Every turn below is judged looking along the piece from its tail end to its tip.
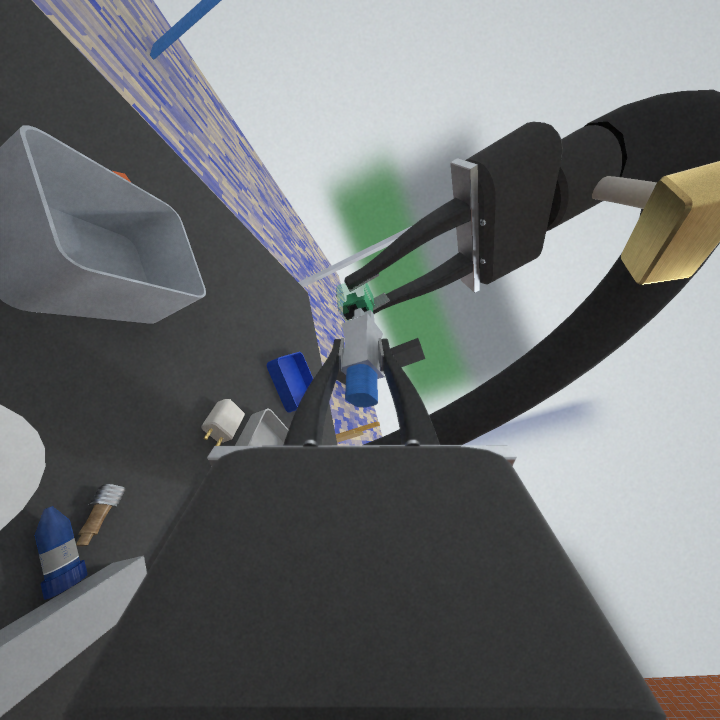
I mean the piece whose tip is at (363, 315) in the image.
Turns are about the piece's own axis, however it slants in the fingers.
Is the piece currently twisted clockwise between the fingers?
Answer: no
